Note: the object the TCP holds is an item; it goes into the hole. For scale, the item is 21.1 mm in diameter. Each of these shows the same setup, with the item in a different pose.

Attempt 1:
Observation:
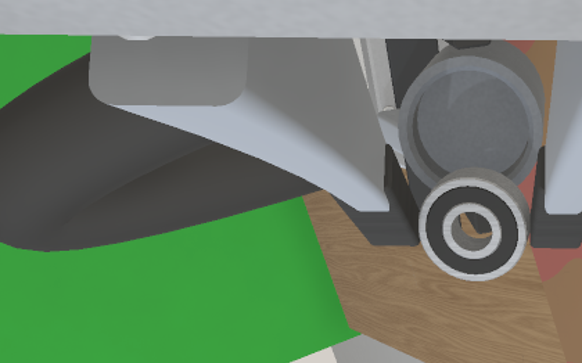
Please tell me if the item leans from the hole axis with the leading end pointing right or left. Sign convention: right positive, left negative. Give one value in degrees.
5
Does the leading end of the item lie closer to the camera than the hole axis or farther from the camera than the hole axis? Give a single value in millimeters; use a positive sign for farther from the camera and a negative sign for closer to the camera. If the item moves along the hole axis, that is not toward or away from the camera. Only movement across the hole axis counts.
15.5
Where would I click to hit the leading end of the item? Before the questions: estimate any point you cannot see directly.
(478, 219)
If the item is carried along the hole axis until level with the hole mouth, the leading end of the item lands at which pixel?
(478, 217)

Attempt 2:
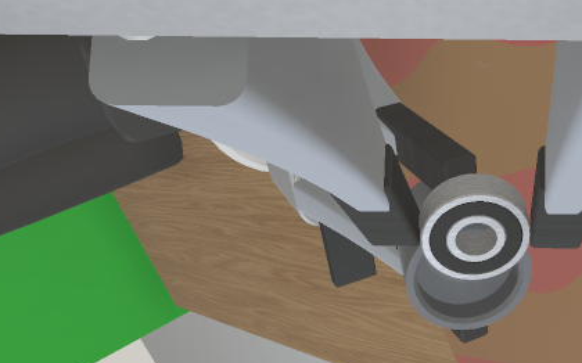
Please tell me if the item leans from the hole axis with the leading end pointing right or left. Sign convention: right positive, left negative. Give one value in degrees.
8
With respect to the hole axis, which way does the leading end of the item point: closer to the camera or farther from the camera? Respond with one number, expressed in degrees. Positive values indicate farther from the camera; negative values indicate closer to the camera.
-8
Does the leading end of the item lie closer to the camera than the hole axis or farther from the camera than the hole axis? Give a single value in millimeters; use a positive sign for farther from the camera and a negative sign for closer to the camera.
-15.1
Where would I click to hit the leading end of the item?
(473, 218)
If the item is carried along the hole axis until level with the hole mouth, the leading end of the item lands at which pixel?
(470, 211)

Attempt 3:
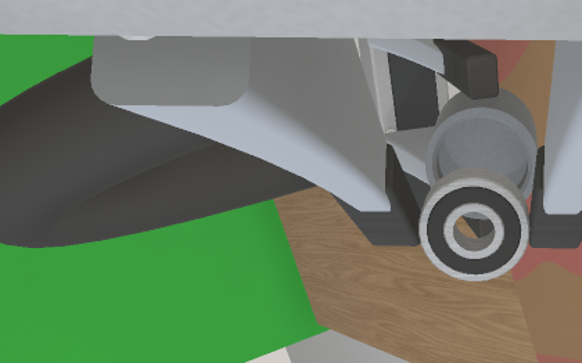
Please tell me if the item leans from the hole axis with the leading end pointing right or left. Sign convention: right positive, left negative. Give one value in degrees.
0
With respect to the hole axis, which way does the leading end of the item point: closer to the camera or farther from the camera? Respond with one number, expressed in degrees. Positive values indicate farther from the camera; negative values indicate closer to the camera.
0
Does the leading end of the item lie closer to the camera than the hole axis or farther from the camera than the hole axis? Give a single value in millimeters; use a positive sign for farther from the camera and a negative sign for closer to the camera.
0.0
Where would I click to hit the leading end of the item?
(475, 219)
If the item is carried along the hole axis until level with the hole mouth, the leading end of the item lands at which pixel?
(482, 165)

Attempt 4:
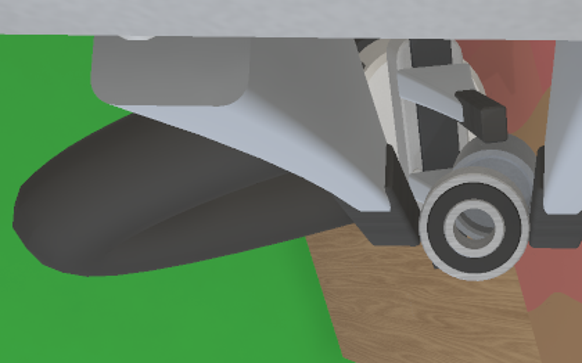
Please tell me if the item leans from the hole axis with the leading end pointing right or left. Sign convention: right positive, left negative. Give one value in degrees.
-3
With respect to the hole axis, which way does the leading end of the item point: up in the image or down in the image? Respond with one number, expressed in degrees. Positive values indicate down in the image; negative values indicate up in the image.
2
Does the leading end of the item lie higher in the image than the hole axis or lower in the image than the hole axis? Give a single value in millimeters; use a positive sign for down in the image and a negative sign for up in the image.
-14.0
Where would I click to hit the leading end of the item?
(475, 219)
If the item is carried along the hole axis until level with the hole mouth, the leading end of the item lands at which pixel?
(494, 148)

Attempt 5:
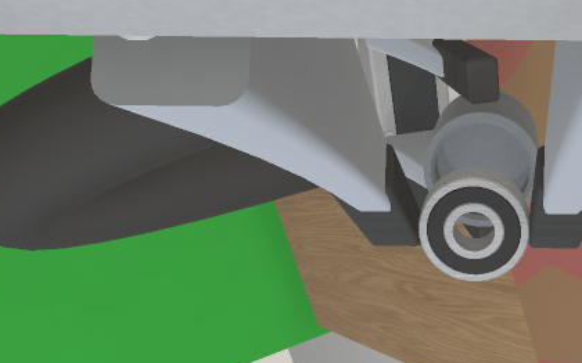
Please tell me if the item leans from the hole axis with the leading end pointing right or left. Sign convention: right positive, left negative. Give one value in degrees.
0
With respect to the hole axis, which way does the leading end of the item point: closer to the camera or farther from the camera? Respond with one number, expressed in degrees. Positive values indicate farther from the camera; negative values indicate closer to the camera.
0
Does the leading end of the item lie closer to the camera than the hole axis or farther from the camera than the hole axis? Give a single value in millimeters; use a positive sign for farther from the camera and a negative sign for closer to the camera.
0.2
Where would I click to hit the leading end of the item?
(475, 219)
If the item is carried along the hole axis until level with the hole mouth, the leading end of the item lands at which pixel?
(481, 172)

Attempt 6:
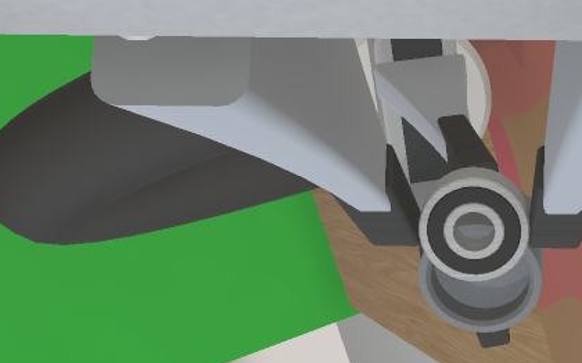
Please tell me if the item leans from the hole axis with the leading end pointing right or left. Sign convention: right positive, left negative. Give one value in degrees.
-3
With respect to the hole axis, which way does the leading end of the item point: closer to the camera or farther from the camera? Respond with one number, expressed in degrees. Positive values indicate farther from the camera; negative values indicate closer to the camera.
4
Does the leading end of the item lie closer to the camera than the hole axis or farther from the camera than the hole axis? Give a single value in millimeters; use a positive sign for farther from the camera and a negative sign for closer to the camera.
-18.0
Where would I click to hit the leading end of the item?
(475, 219)
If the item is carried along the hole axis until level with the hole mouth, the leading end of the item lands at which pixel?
(479, 203)

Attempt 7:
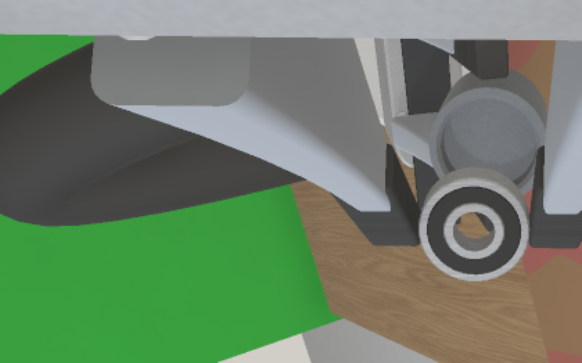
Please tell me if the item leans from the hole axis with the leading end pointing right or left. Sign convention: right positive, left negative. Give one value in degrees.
-2
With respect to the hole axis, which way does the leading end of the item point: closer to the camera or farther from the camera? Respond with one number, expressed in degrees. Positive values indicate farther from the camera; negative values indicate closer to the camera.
1
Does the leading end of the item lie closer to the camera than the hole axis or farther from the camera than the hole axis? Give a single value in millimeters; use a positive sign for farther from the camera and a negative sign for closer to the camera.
5.4
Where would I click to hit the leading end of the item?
(475, 219)
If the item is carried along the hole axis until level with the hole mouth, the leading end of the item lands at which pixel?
(485, 171)

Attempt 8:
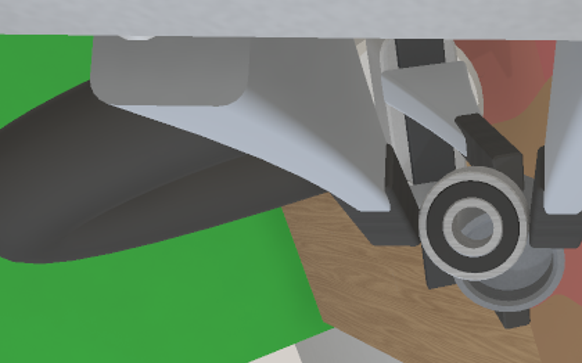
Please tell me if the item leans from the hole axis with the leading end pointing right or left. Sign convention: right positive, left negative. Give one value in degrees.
5
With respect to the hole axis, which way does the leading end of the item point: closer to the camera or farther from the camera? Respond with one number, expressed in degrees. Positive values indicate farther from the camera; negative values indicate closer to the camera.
10
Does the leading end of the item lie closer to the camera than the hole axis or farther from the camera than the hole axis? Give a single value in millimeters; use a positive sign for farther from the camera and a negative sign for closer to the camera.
-20.2
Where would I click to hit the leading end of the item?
(476, 220)
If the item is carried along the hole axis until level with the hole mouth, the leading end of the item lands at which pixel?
(481, 179)
